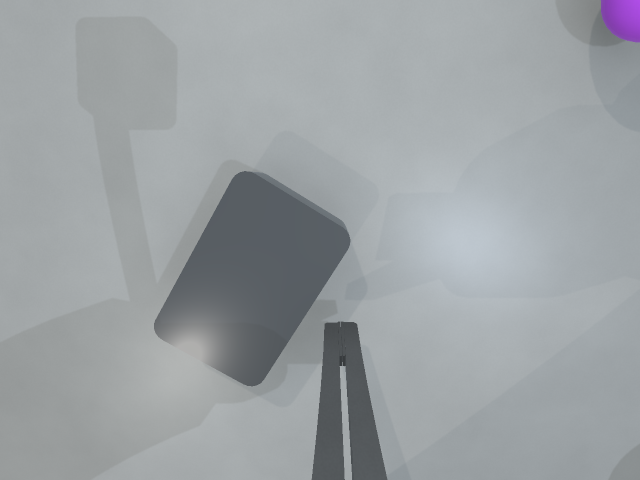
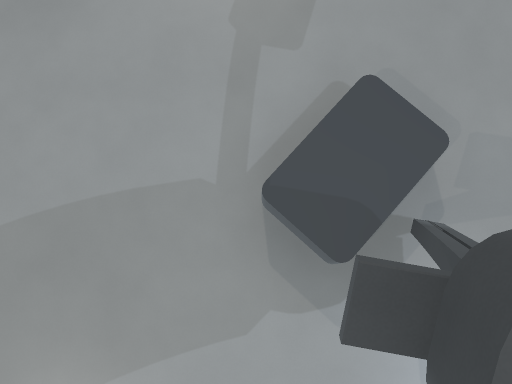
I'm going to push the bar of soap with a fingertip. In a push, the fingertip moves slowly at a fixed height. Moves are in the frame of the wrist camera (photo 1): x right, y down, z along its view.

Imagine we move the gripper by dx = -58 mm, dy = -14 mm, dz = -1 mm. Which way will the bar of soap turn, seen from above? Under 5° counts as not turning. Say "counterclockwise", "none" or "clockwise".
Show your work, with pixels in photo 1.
The push goes from (340, 326) to (224, 299).
In photo 1, it goes mostly left.
The center of mass is at (255, 277).
The push's line passes below the center of mass.
Pushing left, below the center of mass, turns it clockwise.
Answer: clockwise
